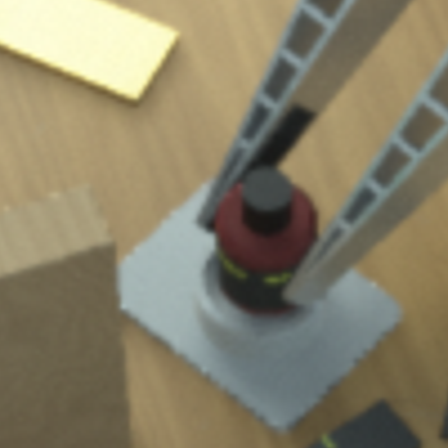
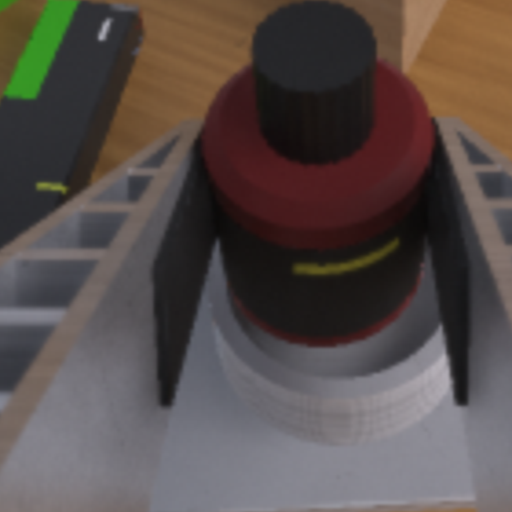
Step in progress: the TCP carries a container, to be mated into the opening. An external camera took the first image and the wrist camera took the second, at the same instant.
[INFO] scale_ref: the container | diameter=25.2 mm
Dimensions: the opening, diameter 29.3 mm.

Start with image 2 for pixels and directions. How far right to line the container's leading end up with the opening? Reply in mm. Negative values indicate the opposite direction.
+2.0
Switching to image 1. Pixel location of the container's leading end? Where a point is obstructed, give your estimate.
[266, 278]
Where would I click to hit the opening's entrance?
[260, 277]
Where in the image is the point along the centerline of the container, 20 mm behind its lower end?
[266, 236]
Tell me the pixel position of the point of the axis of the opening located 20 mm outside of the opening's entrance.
[260, 235]
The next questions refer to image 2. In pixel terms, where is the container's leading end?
[323, 262]
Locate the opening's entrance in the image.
[339, 269]
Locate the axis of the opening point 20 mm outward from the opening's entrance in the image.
[337, 178]
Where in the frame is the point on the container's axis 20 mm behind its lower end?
[319, 169]
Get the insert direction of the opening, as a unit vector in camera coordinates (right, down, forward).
[0.02, 0.70, 0.72]
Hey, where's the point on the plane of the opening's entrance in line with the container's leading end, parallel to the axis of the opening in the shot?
[324, 269]
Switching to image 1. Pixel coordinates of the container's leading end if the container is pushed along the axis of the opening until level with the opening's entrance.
[266, 282]
